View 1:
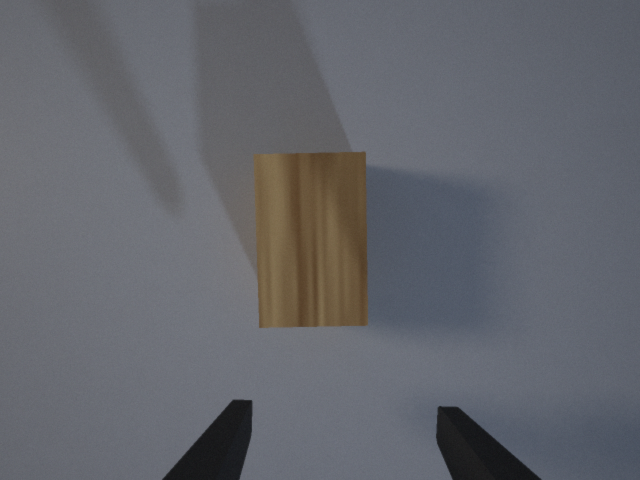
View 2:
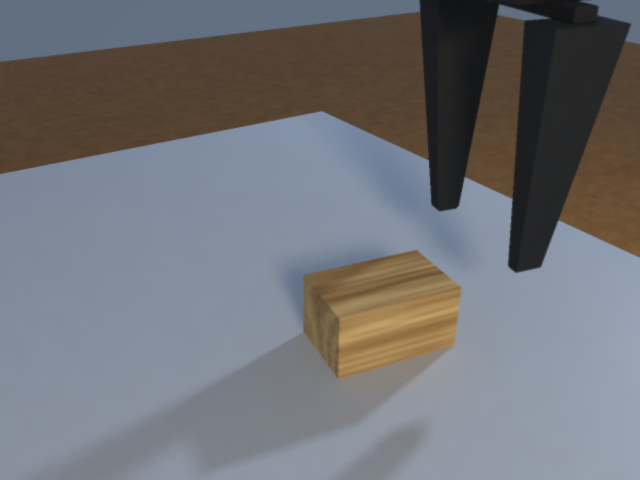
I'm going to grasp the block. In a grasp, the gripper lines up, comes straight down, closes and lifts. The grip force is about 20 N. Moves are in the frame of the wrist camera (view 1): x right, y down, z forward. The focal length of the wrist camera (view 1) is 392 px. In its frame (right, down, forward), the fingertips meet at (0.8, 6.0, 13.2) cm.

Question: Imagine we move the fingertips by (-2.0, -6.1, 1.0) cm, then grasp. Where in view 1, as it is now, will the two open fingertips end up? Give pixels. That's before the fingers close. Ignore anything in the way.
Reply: (200, 234) and (372, 240)

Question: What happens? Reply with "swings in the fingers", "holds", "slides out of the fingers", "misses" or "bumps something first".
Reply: holds

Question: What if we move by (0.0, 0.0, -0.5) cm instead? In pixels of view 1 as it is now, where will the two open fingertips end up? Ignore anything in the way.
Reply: (249, 423) and (441, 429)

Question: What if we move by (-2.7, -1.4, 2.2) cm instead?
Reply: (192, 355) and (350, 360)

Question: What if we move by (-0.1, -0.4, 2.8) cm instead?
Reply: (262, 374) and (414, 379)
